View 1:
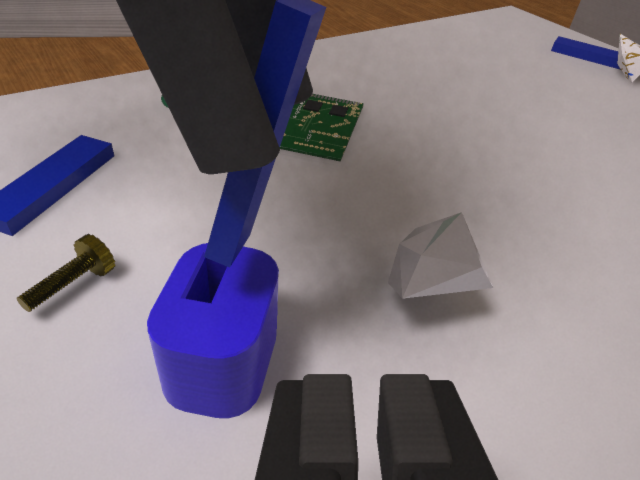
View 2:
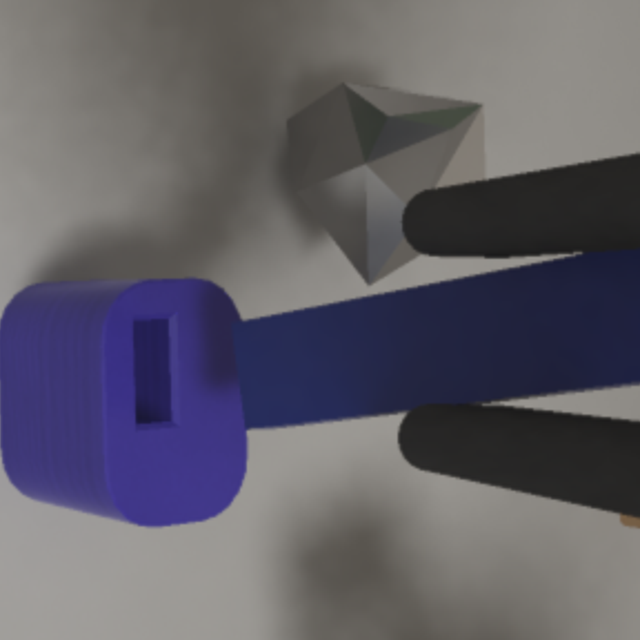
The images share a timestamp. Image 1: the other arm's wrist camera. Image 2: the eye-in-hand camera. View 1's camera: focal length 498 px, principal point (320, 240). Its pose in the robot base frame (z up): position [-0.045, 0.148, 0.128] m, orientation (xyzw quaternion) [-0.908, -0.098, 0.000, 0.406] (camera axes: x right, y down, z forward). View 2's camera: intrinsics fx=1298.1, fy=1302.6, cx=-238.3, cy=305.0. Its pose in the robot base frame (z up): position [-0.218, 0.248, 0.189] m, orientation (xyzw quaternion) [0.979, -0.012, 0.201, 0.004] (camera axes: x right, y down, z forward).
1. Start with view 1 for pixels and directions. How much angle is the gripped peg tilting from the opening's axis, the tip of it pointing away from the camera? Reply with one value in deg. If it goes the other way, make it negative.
-4.7
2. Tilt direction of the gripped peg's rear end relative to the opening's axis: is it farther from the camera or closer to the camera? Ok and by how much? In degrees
4.7 deg farther
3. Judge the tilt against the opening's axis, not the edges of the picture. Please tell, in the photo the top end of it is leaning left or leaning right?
right
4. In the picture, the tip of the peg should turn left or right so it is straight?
right
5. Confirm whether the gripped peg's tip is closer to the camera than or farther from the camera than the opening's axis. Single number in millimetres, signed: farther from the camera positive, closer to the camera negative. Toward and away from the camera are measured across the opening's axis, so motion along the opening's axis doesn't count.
-3
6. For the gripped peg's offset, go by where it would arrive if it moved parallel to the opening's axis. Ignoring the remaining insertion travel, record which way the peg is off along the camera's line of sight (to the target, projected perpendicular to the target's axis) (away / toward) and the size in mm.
Toward, 3 mm
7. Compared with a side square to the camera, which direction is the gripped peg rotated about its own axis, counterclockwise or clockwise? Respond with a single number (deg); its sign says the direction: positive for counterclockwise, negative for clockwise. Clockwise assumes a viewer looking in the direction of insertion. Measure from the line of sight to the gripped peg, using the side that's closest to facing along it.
-10.0
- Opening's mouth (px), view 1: (208, 276)
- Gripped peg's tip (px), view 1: (228, 245)
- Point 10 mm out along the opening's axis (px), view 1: (205, 249)
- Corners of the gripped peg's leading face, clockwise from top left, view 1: (226, 225), (250, 235), (229, 267), (204, 257)
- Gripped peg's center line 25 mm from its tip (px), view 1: (255, 158)
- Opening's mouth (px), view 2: (156, 371)
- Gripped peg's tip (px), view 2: (251, 376)
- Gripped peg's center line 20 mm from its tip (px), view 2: (382, 355)
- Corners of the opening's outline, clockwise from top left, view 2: (136, 320), (172, 318), (175, 421), (139, 425)
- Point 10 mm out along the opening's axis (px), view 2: (202, 374)
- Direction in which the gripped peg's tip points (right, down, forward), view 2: [-0.59, 0.18, 0.79]
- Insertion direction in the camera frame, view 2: [-0.39, 0.00, 0.92]
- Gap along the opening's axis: 13 mm
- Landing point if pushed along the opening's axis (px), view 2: (188, 371)
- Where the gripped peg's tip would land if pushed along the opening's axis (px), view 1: (230, 281)
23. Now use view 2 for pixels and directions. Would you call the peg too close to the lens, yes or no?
No
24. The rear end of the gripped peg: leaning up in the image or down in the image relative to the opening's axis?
Up
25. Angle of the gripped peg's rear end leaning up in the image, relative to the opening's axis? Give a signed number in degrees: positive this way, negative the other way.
+11.6
